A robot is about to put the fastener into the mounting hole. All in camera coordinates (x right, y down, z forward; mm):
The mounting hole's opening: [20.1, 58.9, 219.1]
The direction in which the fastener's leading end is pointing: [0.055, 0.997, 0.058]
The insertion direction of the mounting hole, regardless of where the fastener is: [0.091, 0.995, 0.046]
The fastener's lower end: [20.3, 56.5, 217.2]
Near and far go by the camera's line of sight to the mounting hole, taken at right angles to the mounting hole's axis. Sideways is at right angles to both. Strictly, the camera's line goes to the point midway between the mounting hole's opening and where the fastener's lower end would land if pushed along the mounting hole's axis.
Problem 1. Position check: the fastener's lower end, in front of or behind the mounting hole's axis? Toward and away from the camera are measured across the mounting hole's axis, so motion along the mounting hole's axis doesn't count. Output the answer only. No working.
In front

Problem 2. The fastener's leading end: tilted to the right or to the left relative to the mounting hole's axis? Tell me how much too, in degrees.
2.1° left

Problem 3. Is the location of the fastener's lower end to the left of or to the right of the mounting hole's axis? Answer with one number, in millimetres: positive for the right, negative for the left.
0.5

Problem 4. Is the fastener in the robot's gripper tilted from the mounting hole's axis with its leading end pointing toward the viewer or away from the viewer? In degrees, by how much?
0.6° away
